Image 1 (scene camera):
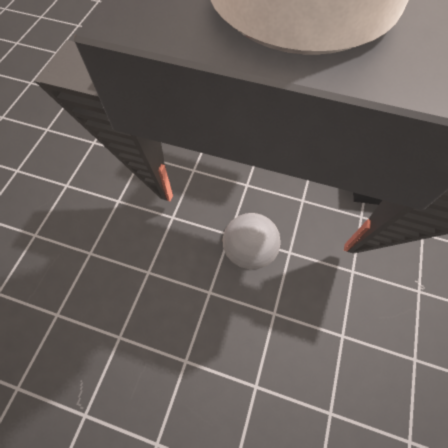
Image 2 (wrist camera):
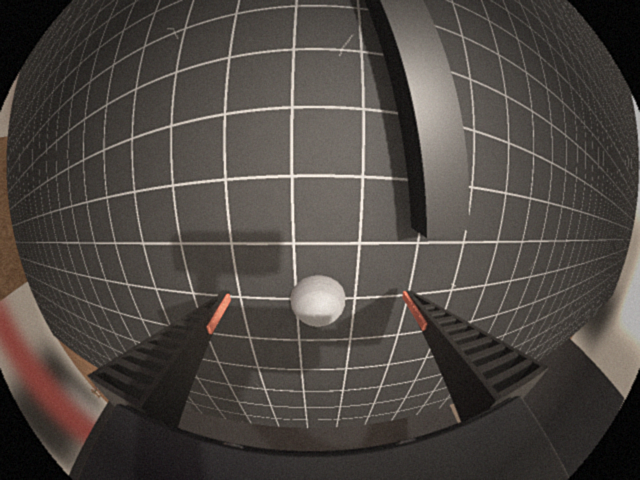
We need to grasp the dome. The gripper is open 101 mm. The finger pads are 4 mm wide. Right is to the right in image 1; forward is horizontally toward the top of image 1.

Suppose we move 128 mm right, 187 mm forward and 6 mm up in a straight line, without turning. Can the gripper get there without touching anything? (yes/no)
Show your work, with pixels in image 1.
Path of the gripper's tip: (254, 222) to (404, 10)
Height above the table: 11 mm to 16 mm
After 39 mm, a finger hits the bar at (380, 185).
Answer: no
